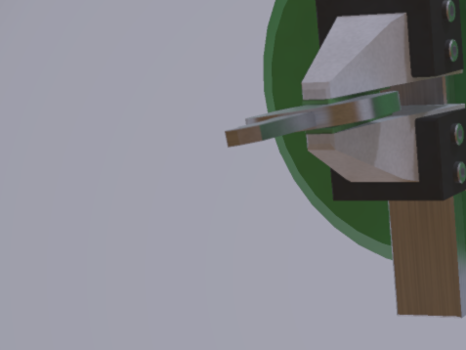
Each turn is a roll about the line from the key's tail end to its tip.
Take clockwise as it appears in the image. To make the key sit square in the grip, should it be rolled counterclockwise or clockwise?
clockwise
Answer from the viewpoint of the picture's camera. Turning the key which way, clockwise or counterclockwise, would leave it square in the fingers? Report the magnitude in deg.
7 degrees clockwise
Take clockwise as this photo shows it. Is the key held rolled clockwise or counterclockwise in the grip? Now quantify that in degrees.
7 degrees counterclockwise
